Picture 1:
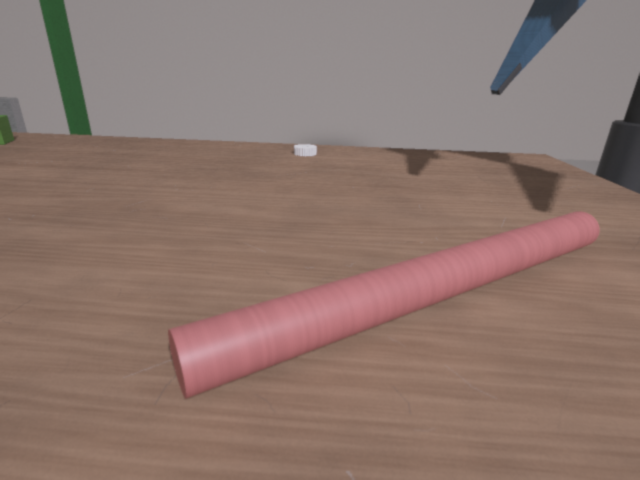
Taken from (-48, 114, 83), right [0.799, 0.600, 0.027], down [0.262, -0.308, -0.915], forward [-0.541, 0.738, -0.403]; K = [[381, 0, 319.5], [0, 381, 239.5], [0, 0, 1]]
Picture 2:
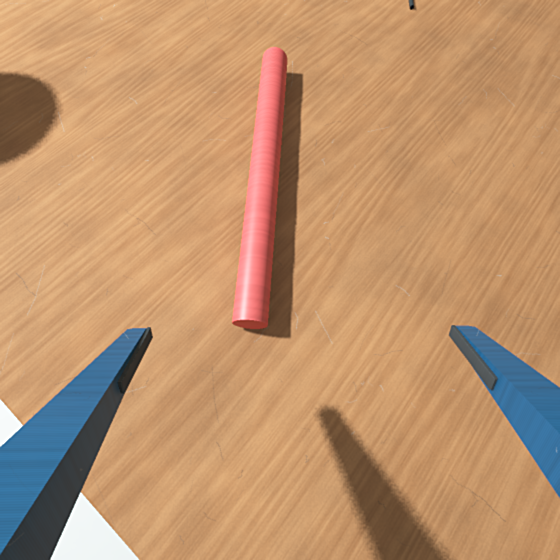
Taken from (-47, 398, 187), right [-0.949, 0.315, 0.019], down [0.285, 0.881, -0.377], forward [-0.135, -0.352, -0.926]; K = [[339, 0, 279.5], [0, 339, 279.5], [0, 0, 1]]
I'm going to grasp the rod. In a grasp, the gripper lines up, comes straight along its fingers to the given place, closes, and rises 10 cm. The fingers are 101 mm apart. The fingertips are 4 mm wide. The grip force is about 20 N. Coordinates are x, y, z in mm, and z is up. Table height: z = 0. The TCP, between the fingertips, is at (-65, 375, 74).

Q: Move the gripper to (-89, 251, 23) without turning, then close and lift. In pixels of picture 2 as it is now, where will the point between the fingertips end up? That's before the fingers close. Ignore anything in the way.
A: (264, 149)

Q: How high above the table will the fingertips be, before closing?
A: 23 mm

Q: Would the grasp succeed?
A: No.

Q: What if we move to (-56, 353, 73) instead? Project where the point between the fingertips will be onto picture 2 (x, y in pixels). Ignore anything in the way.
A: (259, 281)

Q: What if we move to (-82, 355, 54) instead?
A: (322, 284)

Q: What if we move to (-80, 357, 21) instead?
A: (310, 312)
